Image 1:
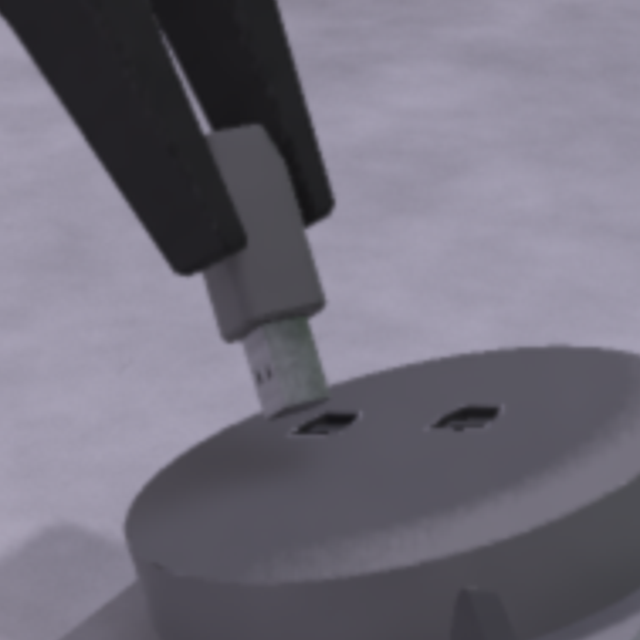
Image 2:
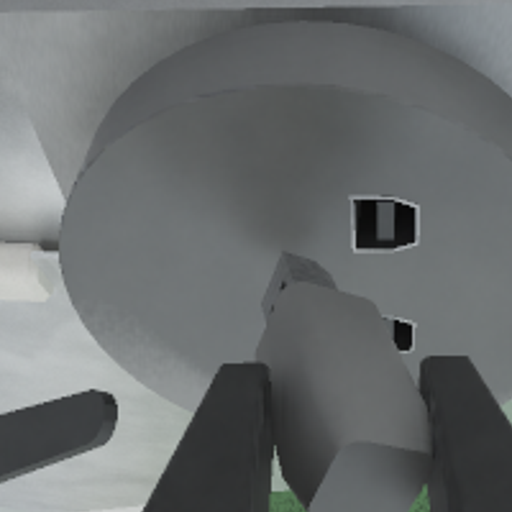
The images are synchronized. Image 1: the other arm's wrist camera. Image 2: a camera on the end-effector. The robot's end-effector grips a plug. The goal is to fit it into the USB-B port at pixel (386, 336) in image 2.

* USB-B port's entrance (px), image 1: (468, 417)
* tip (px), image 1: (299, 409)
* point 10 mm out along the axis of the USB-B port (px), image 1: (451, 348)
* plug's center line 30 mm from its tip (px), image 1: (237, 200)
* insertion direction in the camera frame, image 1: [0.28, 0.90, 0.35]
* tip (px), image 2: (297, 284)
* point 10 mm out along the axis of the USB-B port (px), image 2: (383, 388)
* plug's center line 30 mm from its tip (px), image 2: (350, 430)
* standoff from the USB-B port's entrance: 7 mm
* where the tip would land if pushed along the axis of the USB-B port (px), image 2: (302, 247)
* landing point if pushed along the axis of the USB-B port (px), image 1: (312, 454)

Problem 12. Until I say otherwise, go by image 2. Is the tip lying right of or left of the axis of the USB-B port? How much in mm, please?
left, 13 mm

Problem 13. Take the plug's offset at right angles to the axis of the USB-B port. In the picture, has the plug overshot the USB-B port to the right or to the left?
It has overshot to the left.

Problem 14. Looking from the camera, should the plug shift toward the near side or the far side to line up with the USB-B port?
Far side

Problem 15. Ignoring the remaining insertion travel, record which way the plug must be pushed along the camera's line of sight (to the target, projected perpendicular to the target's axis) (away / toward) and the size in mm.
Away, 17 mm

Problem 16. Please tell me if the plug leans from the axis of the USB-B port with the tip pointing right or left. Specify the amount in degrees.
left, 16°

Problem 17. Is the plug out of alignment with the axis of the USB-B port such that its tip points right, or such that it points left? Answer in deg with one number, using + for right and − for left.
-16

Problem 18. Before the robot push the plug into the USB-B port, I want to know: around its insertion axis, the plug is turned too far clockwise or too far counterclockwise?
Too far clockwise

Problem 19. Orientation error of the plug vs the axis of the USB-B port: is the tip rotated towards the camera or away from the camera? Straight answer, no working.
away

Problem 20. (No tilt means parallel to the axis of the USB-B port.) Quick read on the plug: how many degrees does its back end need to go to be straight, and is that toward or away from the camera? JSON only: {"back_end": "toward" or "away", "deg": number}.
{"back_end": "away", "deg": 18}
